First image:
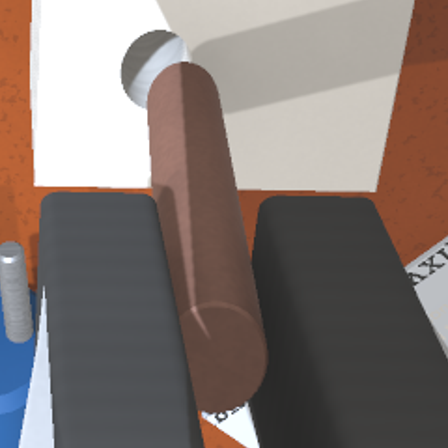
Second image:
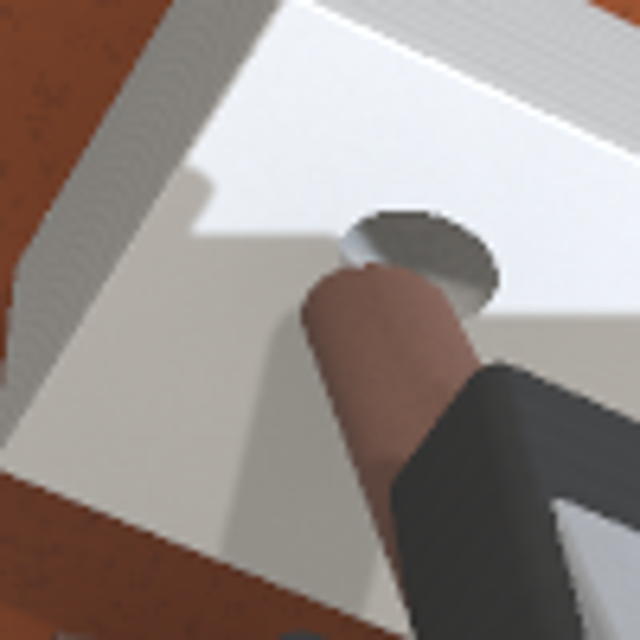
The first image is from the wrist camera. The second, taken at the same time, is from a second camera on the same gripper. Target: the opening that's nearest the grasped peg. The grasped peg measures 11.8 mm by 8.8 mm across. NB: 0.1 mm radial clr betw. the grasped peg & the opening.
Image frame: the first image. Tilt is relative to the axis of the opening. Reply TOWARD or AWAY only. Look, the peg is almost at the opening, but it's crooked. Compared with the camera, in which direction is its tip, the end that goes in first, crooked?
AWAY
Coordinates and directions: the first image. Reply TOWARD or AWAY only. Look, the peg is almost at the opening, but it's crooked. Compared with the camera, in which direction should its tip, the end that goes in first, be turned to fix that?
TOWARD
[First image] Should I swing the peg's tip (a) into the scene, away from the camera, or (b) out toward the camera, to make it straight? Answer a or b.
b
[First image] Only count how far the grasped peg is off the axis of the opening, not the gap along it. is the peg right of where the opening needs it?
yes
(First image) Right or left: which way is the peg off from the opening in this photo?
It's off to the right.
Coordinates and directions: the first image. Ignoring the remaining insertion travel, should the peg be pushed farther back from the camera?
No.
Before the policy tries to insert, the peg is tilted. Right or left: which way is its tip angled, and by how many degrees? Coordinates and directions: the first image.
Right, 4.2 degrees
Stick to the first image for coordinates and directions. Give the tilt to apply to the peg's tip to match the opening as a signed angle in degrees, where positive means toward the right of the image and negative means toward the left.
-4.2°
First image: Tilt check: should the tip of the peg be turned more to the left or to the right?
left
